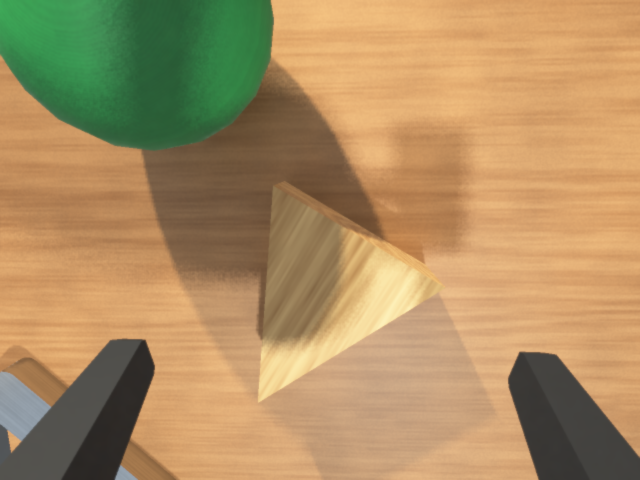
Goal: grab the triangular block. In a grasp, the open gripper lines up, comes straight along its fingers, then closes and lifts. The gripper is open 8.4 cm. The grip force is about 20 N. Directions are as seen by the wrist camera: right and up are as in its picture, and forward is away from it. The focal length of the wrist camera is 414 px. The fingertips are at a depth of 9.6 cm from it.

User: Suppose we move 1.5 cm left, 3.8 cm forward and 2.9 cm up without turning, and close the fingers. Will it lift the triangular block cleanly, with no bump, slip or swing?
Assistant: No

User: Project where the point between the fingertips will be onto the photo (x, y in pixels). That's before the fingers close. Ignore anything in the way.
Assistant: (280, 235)
